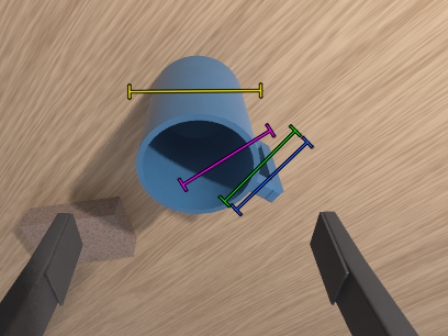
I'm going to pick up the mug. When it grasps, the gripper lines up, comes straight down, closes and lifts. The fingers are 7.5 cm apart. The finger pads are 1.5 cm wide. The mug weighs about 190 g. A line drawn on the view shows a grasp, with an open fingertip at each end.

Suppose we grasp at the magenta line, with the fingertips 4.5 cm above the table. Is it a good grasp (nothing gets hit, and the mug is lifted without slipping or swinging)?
Yes
